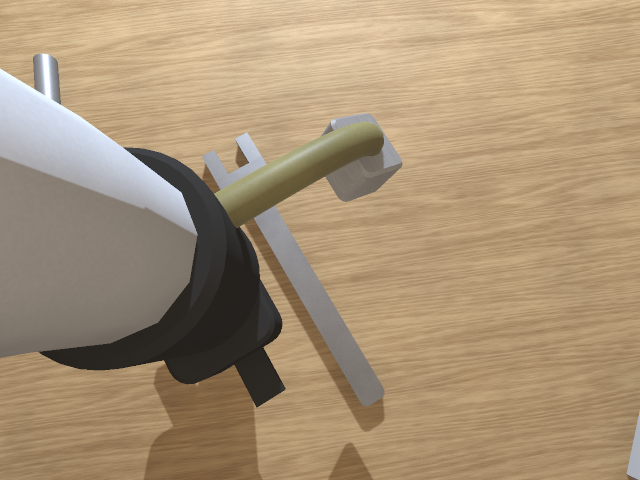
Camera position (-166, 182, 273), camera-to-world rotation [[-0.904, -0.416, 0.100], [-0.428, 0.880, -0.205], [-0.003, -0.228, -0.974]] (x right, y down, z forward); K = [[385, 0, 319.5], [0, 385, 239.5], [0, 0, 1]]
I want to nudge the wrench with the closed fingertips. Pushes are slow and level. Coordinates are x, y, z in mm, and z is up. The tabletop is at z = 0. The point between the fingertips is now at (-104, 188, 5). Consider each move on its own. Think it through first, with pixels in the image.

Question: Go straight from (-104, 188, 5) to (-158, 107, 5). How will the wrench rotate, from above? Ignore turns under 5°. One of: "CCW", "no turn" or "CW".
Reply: Center of mass: (288, 252)
Path: (236, 298) to (355, 228)
Looking along the push, its line passes 10 mm right of the center of mass.
Pushing on the right turns it counterclockwise.
Answer: CCW

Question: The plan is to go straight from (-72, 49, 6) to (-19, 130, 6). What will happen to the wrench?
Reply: Center of mass: (288, 252)
Path: (285, 116) to (172, 178)
Looking along the push, its line passes 93 mm right of the center of mass.
Pushing on the right turns it counterclockwise.
Answer: It slides, and turns counterclockwise by about 30° (seen from above).

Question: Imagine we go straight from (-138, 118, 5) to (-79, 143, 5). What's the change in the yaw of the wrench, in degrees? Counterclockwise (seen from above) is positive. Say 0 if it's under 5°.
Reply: Center of mass: (288, 252)
Path: (324, 230) to (236, 226)
Looking along the push, its line passes 17 mm right of the center of mass.
Pushing on the right turns it counterclockwise.
Answer: 16

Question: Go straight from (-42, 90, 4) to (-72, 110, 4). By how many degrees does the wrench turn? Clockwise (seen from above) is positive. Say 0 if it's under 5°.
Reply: Center of mass: (288, 252)
Path: (225, 146) to (248, 185)
The line of the push goes through the center of mass.
That leaves almost no lever to turn it.
Answer: 0
